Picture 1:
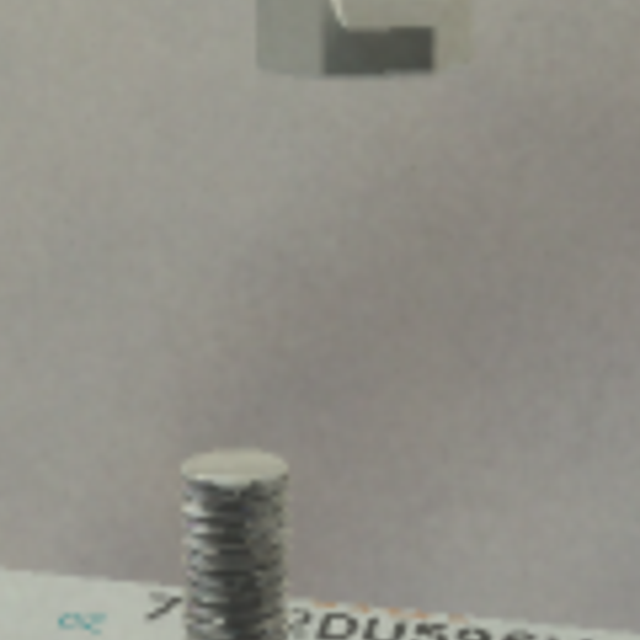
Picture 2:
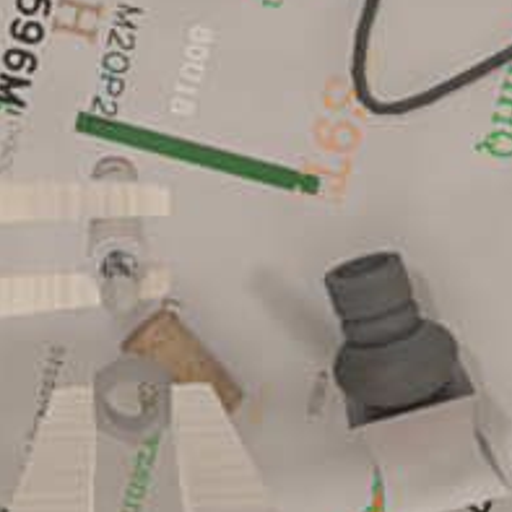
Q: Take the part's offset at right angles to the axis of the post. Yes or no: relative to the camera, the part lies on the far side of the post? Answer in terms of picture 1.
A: Yes

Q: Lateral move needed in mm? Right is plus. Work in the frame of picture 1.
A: -6.9 mm

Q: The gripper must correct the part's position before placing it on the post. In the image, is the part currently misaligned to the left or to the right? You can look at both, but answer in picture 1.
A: To the right
